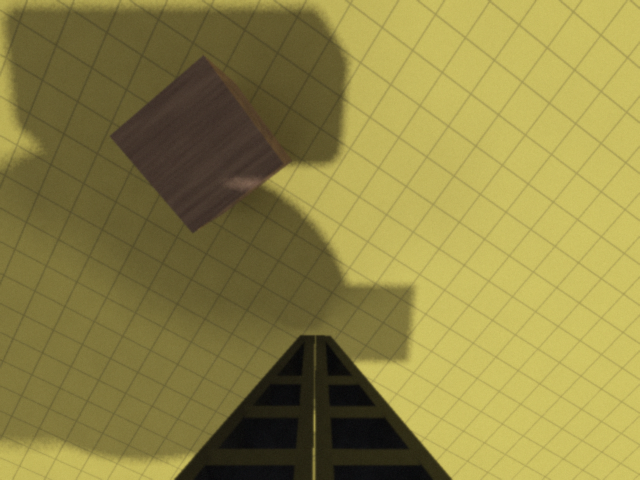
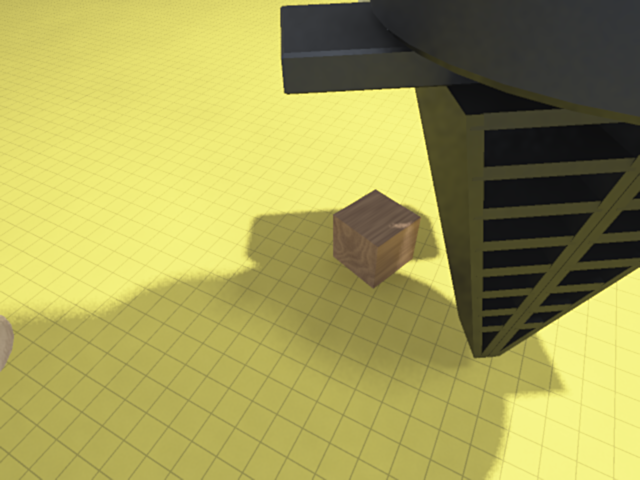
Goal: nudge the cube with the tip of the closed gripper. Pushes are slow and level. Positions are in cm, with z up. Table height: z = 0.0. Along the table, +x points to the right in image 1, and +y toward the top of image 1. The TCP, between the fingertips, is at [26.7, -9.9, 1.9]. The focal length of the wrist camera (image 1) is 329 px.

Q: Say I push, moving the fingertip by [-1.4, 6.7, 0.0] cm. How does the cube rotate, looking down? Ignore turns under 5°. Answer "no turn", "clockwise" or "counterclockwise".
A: counterclockwise

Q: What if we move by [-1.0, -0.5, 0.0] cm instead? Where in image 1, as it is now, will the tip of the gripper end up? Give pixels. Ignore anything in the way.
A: [279, 375]
